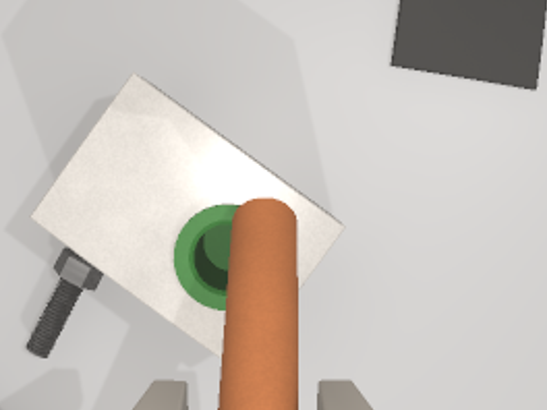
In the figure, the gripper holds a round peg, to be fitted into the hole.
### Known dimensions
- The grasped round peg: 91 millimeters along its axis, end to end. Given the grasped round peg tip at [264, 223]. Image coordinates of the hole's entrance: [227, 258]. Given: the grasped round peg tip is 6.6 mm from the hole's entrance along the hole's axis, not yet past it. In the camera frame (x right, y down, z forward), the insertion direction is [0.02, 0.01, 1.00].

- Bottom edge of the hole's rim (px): [227, 291]
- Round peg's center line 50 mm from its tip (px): [259, 377]
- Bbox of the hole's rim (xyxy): [193, 224, 260, 291]
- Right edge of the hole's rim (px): [260, 258]
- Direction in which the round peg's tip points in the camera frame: [0.04, -0.56, 0.83]
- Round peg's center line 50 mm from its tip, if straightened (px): [265, 242]
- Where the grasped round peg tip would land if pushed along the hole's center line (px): [264, 221]
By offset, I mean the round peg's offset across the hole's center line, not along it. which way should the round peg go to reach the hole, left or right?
left
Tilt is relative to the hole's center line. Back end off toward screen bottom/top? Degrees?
Toward screen bottom, 34.7°
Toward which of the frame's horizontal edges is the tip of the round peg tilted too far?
Toward the top edge
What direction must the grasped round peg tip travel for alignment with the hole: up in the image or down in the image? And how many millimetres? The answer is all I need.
Down, 9.3 mm
